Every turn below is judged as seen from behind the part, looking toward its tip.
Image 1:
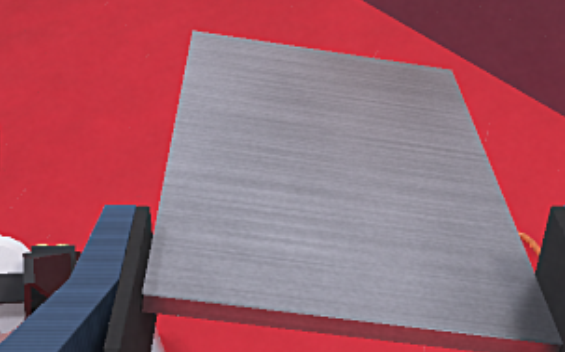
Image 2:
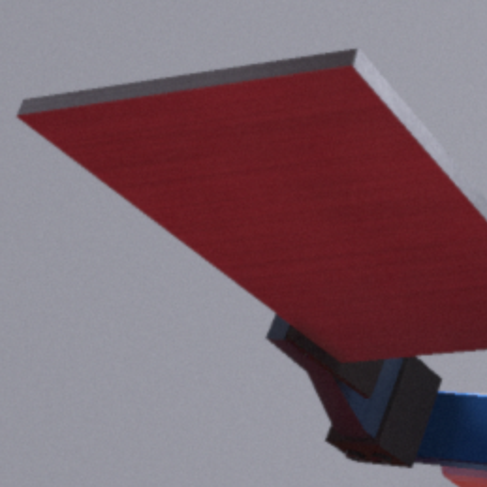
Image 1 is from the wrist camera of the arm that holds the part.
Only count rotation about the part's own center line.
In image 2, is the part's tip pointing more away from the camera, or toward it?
Toward
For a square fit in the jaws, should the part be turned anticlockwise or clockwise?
Anticlockwise
